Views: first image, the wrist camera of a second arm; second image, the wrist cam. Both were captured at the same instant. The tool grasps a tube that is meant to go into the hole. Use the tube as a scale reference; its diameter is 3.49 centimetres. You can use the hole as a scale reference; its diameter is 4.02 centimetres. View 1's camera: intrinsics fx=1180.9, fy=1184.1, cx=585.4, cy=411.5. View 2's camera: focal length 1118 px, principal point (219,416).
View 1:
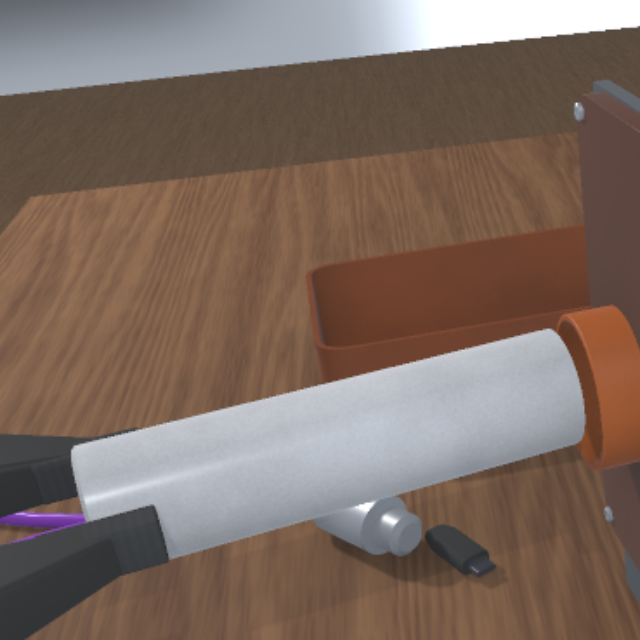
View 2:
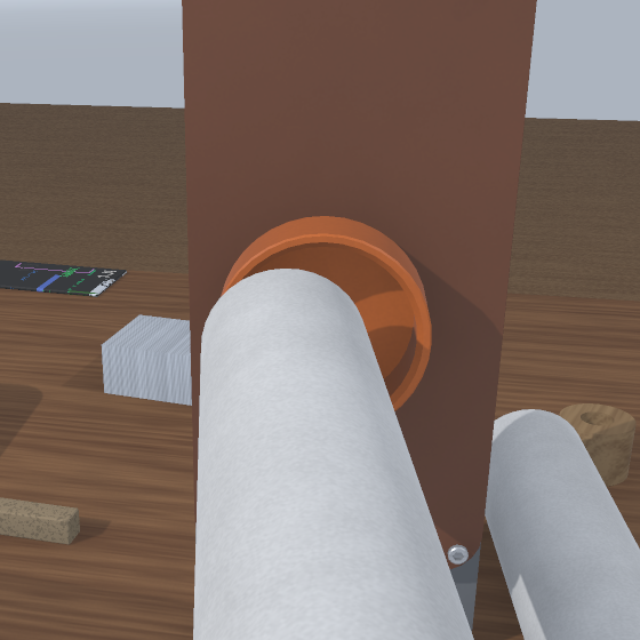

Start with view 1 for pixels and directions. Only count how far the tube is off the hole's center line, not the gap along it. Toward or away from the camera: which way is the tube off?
Away from the camera
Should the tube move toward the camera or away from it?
toward
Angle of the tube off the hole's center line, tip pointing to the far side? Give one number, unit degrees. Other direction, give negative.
+5
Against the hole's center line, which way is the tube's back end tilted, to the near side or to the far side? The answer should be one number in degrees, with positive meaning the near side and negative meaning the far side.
+5
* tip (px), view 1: (560,386)
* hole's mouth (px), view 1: (578,393)
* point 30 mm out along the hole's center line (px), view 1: (477,414)
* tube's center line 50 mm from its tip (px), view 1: (397,430)
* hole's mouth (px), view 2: (321,340)
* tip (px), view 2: (283,348)
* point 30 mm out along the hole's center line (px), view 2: (318,398)
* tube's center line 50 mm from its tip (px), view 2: (300,456)
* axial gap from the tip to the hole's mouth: 0.30 cm
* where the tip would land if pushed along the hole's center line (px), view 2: (284,342)
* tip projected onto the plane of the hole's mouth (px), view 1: (570,384)
